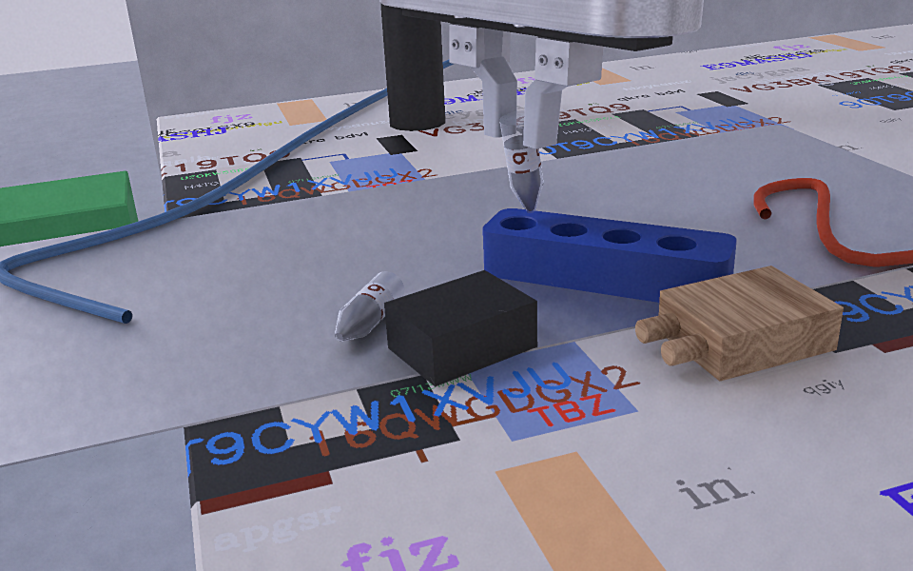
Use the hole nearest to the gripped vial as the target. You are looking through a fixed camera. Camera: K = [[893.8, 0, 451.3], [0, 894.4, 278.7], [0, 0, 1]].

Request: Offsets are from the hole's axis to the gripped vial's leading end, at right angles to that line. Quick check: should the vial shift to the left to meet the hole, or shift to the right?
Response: It should shift to the left.
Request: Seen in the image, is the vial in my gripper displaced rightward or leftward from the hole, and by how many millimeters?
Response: Rightward, 6 mm
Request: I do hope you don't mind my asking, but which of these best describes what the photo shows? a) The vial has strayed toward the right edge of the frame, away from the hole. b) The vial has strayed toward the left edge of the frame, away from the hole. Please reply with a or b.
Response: a
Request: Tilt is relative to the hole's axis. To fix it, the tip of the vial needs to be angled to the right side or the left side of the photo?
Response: It needs to be angled to the left side.
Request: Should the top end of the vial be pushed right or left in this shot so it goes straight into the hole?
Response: Right.
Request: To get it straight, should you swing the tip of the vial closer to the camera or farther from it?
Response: closer
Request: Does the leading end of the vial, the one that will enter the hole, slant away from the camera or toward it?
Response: away
